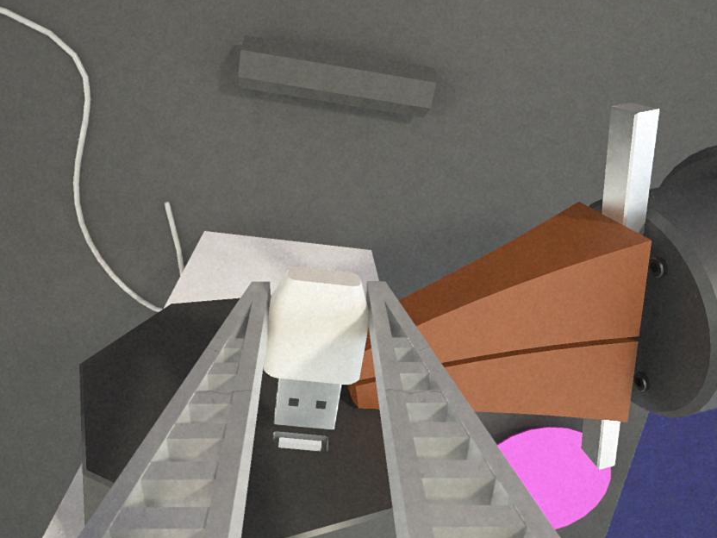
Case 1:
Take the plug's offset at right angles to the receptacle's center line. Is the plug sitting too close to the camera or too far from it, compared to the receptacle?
Too close
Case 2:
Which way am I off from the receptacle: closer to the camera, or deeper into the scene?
Closer to the camera.
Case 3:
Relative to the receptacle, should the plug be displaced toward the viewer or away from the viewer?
Away from the viewer
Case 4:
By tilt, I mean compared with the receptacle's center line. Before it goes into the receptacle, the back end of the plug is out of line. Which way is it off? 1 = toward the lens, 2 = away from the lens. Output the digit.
2
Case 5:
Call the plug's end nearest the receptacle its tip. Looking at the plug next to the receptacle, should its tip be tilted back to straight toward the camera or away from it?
Its tip should be tilted back away from the camera.
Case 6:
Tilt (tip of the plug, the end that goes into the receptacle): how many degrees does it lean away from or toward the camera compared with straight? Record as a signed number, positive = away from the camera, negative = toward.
-2°
